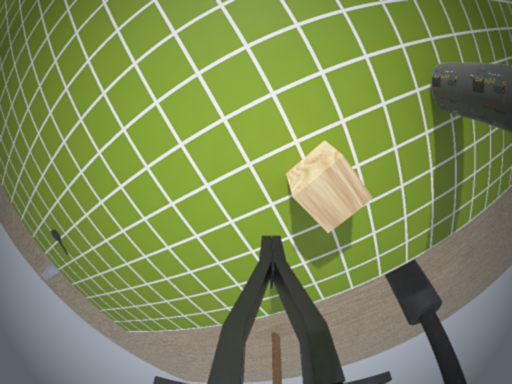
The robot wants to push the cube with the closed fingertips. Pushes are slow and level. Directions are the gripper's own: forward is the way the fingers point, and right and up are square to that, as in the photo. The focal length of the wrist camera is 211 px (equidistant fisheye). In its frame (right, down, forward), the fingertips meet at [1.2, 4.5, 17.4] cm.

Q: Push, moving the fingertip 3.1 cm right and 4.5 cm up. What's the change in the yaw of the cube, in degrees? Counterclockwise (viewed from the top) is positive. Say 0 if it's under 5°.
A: -22

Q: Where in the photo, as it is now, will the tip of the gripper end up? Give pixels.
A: [313, 199]
